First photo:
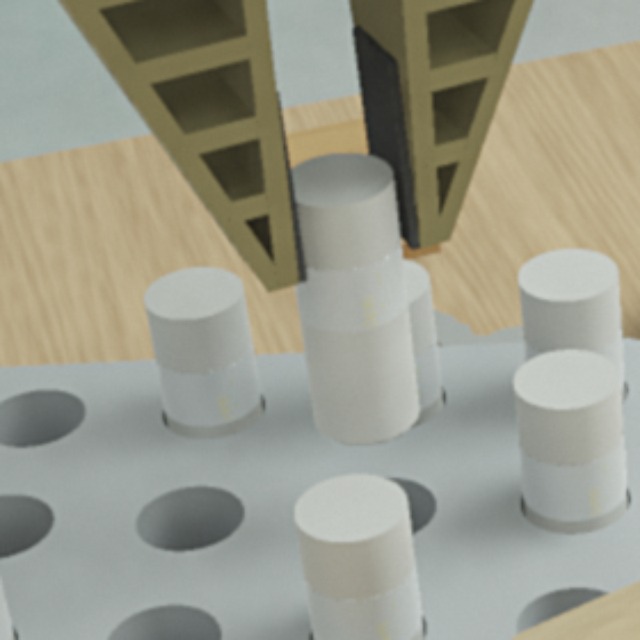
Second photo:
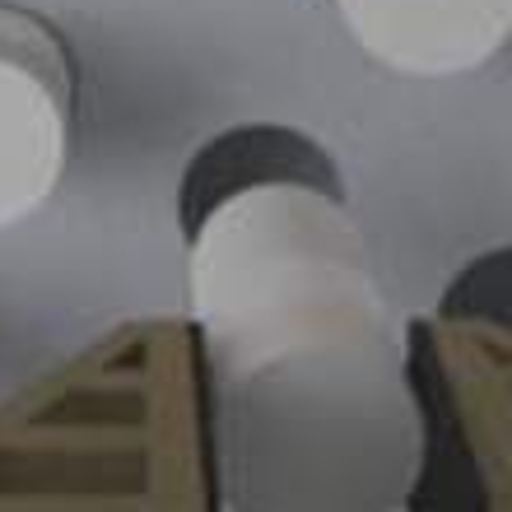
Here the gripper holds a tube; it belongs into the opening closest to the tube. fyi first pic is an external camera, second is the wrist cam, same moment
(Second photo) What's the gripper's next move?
It's lined up and straight, so push it straight in.
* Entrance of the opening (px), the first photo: [382, 509]
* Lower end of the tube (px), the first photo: [367, 419]
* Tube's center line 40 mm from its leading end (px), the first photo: [337, 185]
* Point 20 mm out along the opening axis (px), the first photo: [368, 402]
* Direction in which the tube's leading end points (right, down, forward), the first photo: [0.06, 0.81, 0.59]
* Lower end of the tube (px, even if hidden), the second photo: [277, 262]
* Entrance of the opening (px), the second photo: [261, 204]
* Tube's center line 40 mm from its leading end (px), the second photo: [316, 444]
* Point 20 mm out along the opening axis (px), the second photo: [276, 271]
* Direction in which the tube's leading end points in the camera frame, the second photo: [0.01, -0.38, 0.92]
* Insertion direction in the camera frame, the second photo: [0.00, -0.38, 0.92]
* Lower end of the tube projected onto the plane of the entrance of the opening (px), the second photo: [265, 206]
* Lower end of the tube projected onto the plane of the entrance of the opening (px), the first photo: [379, 509]
